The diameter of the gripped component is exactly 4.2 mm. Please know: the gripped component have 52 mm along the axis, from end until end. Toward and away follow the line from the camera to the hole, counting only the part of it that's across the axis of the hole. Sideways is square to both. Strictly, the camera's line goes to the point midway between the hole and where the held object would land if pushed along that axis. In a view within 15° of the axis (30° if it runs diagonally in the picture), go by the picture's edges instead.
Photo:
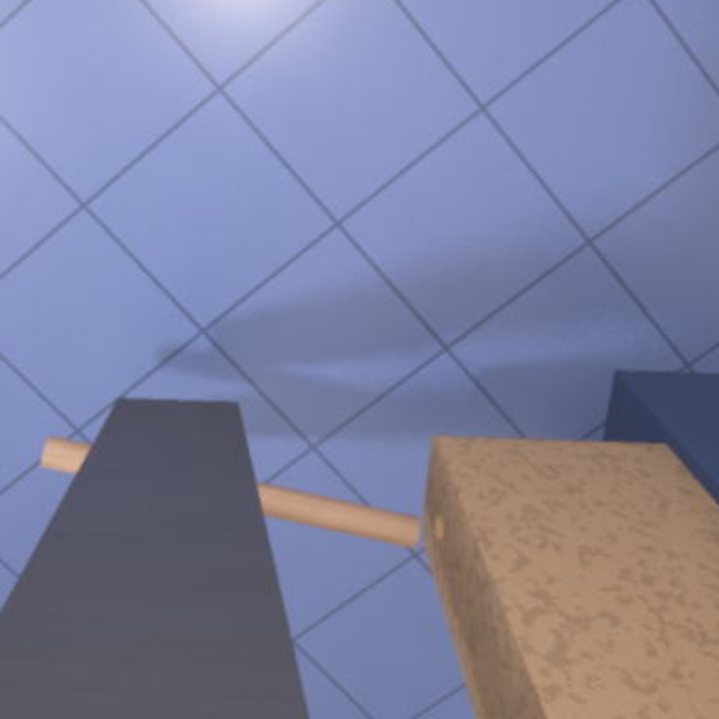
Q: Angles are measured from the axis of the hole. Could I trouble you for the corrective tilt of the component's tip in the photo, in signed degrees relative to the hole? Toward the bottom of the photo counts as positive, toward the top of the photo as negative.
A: -10°

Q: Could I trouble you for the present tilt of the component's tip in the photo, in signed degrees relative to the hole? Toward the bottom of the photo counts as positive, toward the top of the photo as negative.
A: +10°

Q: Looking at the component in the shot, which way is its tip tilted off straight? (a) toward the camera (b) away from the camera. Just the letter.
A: b

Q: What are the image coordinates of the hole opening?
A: [439, 529]

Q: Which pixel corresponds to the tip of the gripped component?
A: [414, 532]

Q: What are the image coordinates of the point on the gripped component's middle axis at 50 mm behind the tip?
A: [60, 454]

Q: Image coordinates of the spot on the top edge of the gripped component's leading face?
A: [416, 516]

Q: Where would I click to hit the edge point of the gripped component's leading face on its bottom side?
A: [412, 548]

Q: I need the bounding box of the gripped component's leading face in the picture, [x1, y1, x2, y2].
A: [409, 516, 419, 548]

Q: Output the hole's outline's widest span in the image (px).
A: 35 px

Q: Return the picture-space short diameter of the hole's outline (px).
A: 8 px

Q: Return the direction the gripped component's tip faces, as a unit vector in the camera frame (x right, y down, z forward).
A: [0.97, 0.23, 0.04]

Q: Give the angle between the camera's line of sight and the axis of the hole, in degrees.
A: 77 deg

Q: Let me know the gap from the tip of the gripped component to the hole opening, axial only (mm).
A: 3.2 mm

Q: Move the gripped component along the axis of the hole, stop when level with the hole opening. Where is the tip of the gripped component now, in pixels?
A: [438, 533]

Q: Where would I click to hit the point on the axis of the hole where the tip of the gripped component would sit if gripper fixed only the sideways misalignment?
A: [415, 528]

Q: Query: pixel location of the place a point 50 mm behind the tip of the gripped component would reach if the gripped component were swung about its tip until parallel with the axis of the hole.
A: [54, 519]
